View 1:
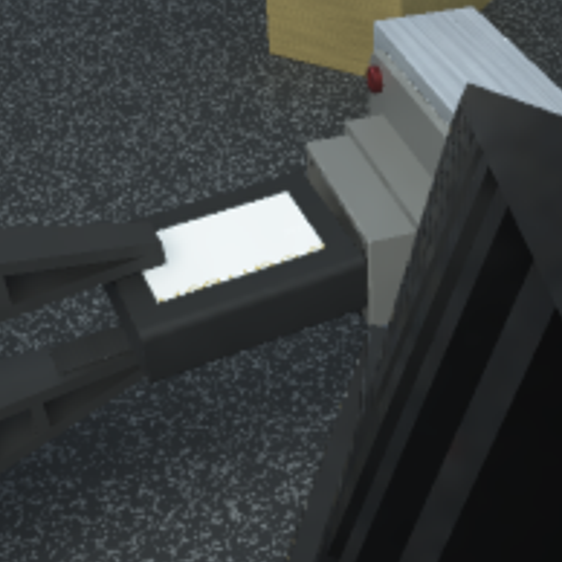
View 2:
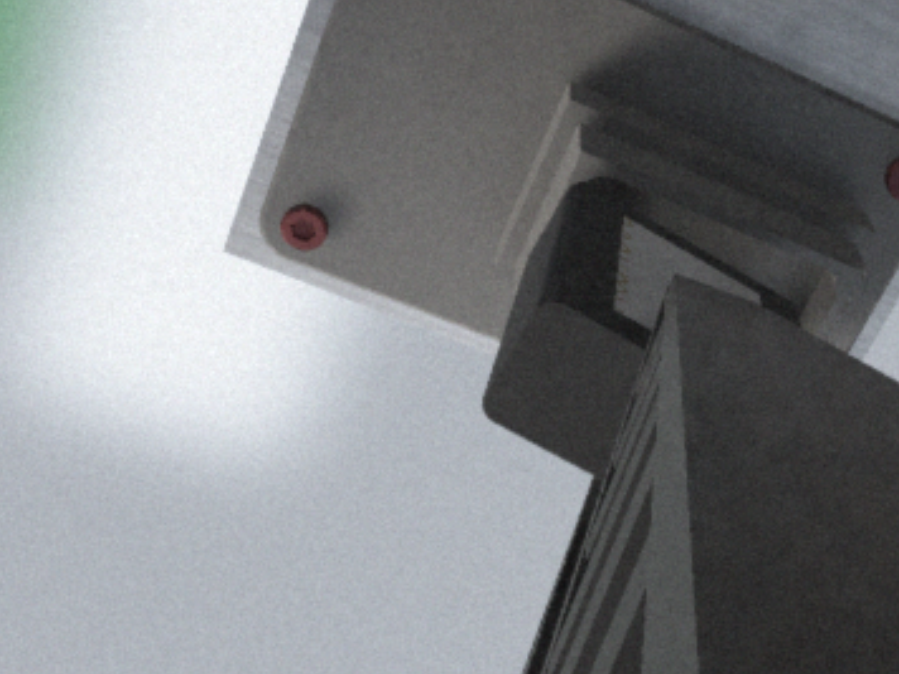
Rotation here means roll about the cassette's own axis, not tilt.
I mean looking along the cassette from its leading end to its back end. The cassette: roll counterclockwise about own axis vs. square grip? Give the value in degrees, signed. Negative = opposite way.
10
